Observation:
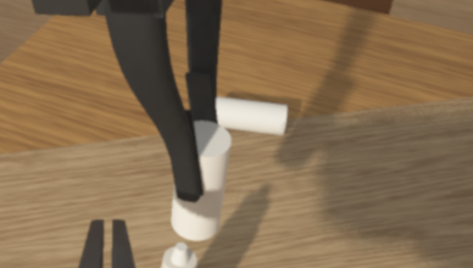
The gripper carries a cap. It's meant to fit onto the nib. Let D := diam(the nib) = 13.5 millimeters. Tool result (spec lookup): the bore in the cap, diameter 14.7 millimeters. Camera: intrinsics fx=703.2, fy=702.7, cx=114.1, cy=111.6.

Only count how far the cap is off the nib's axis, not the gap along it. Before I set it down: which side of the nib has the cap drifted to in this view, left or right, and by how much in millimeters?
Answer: Right, 3.9 millimeters
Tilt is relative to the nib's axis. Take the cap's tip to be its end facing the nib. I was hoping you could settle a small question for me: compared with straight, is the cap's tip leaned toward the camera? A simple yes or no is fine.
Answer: No
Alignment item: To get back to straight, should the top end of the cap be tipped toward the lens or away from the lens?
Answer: The top end should be tipped 3° away from the lens.
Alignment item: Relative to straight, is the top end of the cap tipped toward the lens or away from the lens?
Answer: The top end is tipped 3° toward the lens.
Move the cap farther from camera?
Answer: No
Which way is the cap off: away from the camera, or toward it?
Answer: away
